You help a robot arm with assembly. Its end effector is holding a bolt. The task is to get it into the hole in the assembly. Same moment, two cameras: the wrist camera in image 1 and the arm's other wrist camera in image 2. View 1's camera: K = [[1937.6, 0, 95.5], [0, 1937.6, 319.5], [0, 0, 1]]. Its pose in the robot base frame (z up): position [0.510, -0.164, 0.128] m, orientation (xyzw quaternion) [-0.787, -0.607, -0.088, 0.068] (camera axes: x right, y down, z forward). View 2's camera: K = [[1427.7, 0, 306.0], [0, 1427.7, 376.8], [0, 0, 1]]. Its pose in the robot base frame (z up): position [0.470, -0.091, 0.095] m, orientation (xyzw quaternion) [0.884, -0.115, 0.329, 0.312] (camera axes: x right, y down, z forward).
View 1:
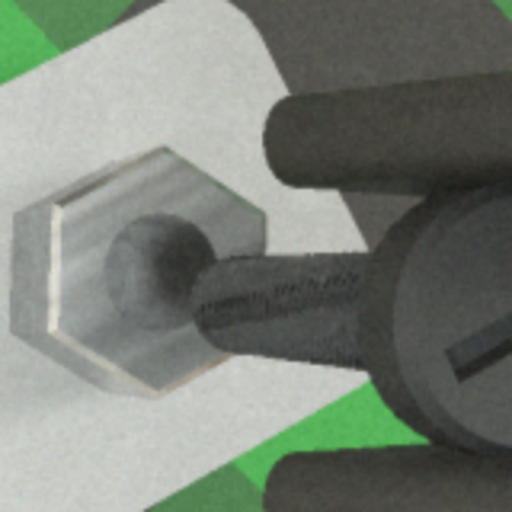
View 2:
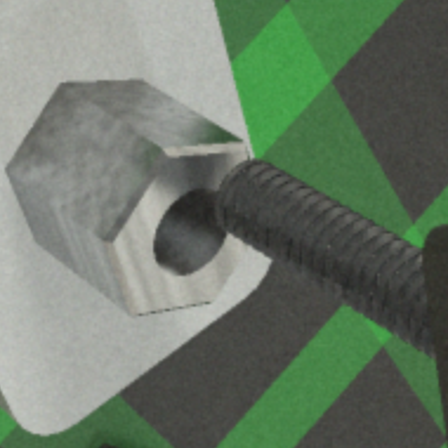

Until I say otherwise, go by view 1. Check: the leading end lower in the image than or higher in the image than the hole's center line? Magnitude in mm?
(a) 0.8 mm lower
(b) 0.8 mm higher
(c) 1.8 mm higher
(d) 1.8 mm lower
d

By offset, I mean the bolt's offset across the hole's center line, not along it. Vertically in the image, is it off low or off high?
Low

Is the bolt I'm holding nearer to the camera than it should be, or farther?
It's farther than it should be.

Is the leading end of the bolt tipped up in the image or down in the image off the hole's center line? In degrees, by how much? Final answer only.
Up, 1°
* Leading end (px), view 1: (236, 304)
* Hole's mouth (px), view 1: (161, 272)
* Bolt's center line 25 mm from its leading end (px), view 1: (441, 316)
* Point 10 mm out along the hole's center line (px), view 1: (217, 267)
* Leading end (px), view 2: (243, 194)
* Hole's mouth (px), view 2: (192, 232)
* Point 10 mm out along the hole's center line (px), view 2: (297, 304)
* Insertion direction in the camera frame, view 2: [-0.65, -0.48, 0.59]
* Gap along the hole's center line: 2.1 mm
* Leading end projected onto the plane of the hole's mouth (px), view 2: (221, 180)
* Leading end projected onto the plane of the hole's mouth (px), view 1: (224, 304)
